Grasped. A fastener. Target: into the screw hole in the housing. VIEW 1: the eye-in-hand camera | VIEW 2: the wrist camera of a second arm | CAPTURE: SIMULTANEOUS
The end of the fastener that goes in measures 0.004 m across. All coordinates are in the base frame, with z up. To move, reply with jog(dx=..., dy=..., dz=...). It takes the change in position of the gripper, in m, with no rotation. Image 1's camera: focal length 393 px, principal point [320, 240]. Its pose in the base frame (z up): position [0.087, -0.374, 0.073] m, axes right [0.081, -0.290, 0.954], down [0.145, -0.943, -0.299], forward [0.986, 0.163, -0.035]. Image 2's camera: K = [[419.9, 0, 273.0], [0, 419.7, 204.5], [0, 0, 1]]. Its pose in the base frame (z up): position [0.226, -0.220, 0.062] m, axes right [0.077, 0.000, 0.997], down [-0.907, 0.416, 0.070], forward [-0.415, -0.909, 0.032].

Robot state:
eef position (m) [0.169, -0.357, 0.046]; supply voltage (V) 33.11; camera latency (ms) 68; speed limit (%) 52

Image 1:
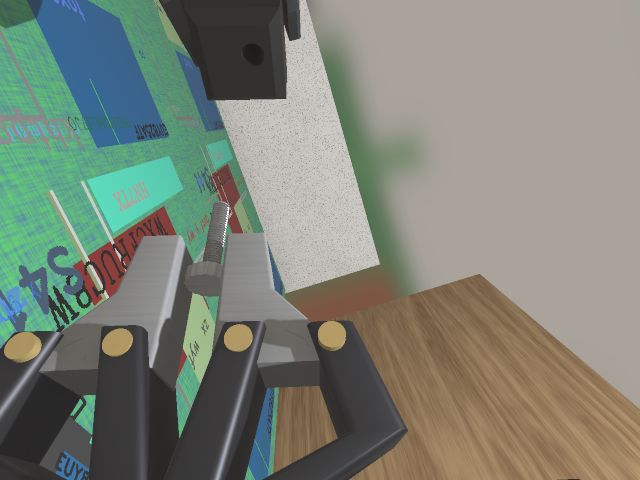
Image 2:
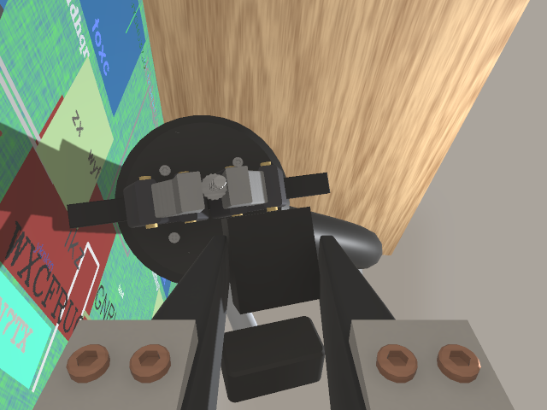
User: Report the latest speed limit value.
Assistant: 52%
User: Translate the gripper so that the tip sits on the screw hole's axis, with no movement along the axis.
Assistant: jog(dx=-0.021, dy=0.008, dz=0.014)
